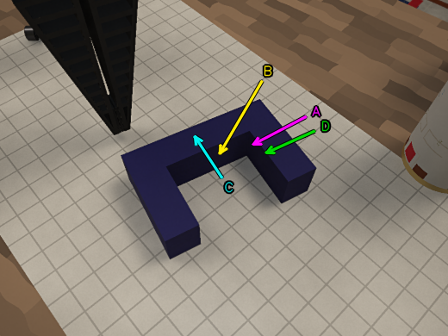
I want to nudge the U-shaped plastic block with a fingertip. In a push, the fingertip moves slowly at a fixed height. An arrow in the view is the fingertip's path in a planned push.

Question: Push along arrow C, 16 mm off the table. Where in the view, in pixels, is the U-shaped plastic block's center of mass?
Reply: [212, 166]

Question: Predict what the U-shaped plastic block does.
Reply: It slides along with almost no turn.
